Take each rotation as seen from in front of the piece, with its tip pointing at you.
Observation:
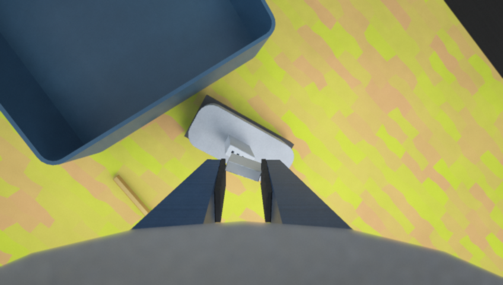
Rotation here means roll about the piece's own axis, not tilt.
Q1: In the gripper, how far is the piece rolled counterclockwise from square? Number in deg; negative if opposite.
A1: 18
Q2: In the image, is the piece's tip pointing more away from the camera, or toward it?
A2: Away
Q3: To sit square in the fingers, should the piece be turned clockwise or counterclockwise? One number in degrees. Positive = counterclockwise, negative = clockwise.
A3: -18
